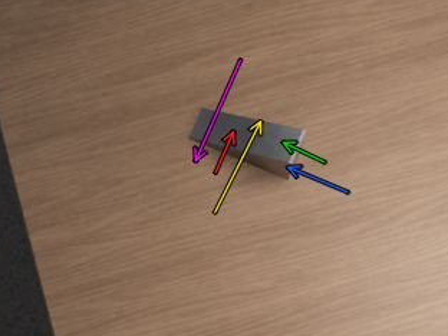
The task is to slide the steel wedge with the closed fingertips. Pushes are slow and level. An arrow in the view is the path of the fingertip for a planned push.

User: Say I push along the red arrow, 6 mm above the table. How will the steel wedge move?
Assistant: It slides, and turns clockwise by about 30° (seen from above).
